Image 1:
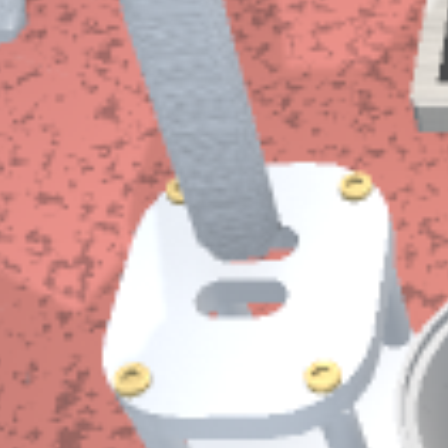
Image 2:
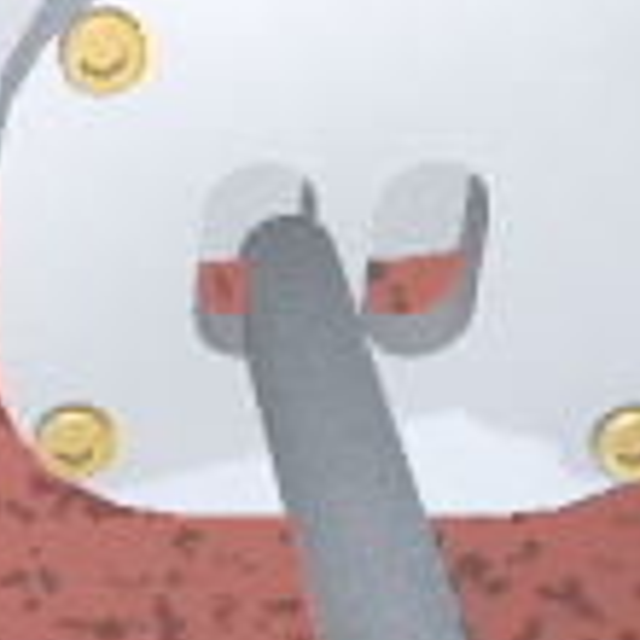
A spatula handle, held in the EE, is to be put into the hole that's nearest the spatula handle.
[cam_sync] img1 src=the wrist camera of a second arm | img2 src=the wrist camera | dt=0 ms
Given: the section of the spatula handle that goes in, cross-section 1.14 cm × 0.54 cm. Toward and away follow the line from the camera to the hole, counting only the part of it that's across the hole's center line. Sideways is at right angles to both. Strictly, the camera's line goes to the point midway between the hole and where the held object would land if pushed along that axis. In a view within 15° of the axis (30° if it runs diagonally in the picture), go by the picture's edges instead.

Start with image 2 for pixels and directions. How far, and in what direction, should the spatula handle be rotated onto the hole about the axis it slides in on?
10 degrees clockwise

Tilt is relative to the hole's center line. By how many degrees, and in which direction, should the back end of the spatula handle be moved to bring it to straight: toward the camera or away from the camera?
3°, away from the camera

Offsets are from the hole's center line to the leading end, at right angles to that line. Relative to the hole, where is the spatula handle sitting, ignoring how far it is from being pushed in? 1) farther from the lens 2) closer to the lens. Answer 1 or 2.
1

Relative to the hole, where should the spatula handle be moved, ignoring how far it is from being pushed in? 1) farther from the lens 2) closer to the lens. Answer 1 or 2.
2

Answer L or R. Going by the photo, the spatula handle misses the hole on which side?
R

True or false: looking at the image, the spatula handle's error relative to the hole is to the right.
True
